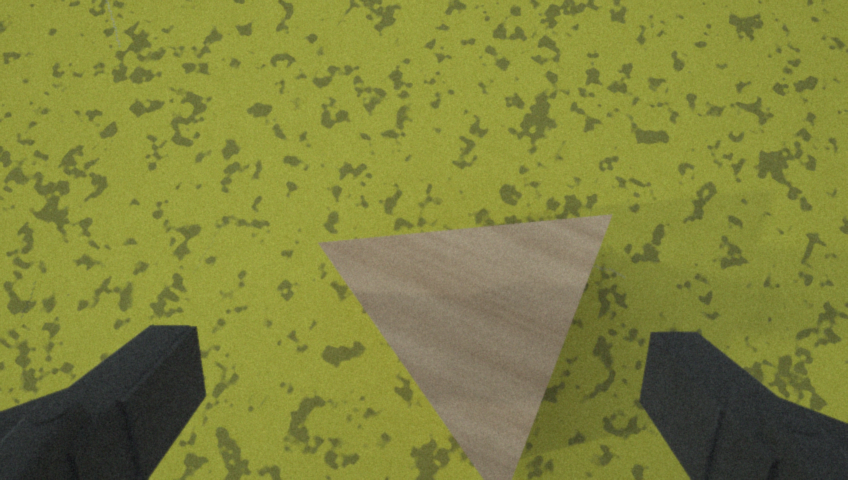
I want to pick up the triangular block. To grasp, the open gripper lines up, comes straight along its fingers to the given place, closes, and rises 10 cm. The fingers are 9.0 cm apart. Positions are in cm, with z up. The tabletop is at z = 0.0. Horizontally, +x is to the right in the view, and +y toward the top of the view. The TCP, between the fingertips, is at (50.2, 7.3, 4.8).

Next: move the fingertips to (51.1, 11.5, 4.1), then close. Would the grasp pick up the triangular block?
No

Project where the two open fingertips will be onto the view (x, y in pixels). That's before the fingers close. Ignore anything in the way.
(267, 174) and (649, 179)

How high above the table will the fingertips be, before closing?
4.1 cm
